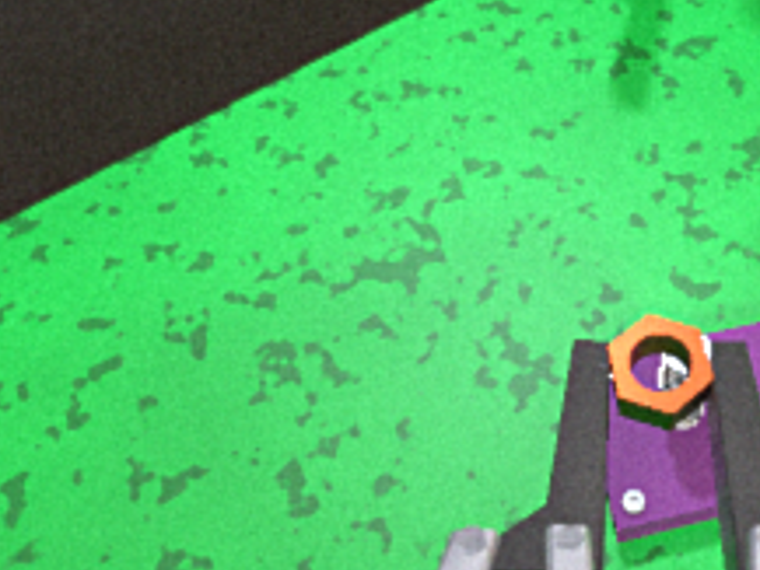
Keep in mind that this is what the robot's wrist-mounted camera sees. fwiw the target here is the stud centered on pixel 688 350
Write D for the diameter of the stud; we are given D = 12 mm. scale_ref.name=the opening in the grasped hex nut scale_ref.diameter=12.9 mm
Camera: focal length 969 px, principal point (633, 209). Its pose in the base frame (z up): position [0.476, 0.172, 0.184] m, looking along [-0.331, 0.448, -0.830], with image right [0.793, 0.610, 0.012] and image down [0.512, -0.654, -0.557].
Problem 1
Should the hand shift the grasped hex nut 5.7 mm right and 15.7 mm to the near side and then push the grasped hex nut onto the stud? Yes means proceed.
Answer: No. That move goes the wrong way. Shift the grasped hex nut 5.7 mm right and 15.7 mm to the far side. Then guide it straight on.
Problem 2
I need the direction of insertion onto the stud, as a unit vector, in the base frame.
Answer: [0.00, 0.00, -1.00]
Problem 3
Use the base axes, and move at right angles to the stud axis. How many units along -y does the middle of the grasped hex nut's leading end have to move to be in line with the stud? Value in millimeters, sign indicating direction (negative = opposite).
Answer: -16.4
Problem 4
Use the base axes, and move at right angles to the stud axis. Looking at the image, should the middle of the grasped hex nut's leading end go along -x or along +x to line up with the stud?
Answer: -x
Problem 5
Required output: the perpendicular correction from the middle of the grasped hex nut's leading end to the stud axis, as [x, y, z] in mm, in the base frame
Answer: [-3.1, 16.4, 0.0]
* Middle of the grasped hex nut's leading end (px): (658, 382)
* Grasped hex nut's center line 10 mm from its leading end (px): (660, 362)
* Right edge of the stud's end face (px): (712, 353)
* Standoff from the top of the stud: 15.5 mm
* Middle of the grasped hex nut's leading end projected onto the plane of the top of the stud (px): (656, 411)
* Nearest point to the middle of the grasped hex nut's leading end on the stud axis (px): (692, 319)
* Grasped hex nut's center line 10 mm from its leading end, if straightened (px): (660, 362)
